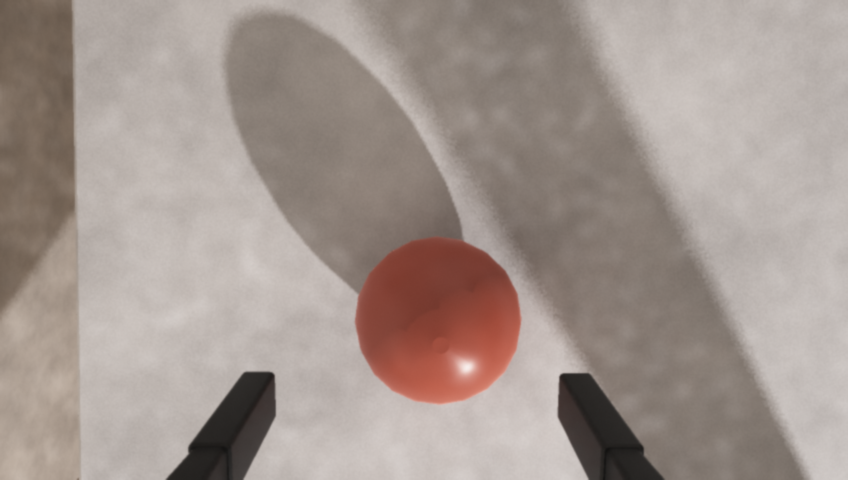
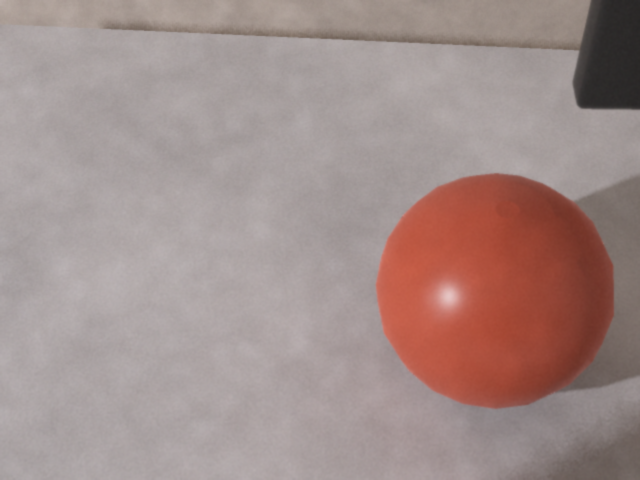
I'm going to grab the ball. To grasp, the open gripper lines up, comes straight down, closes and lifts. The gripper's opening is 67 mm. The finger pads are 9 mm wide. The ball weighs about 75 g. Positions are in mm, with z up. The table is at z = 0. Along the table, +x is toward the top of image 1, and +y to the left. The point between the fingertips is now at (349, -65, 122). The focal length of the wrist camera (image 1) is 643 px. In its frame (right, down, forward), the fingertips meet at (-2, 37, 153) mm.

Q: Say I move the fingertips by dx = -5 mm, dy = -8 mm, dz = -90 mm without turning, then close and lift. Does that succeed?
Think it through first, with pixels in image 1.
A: Open fingertips: (348, 314) and (526, 315)
Their height above the table: 32 mm
Way in: clear.
The fingers overlap it by 30 mm from their tips.
Width at the pads: 62 mm
Once gripped, the pads press on it head-on.
Weight: about 75 g
Center of mass: (438, 319), 2 mm horizontally from the middle of where it's gripped
The pads can hold that.
Answer: Yes

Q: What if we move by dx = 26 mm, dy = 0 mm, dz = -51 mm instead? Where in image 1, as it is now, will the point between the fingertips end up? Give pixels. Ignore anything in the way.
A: (417, 249)

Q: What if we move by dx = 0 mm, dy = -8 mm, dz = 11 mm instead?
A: (452, 414)
